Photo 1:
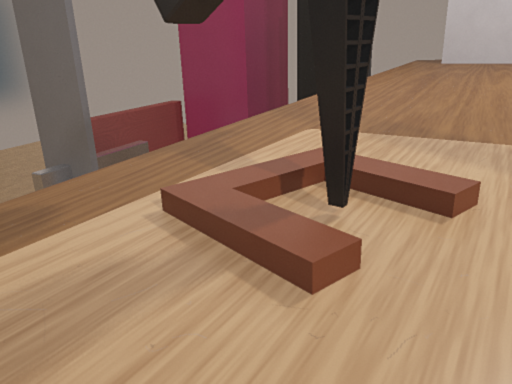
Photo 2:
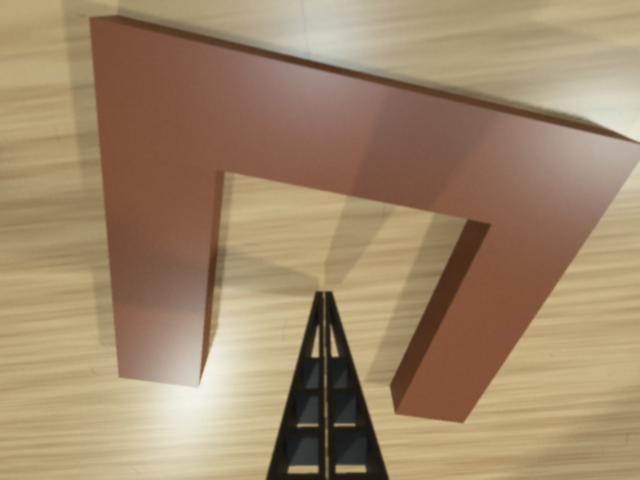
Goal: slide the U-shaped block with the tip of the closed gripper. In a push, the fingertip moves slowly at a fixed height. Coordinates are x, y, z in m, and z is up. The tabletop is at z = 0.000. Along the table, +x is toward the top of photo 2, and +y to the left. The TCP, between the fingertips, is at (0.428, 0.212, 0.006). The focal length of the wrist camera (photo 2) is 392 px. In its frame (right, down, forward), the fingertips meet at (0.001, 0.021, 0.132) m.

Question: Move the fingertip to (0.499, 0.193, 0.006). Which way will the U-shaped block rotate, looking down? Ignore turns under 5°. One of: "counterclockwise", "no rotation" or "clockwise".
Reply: no rotation
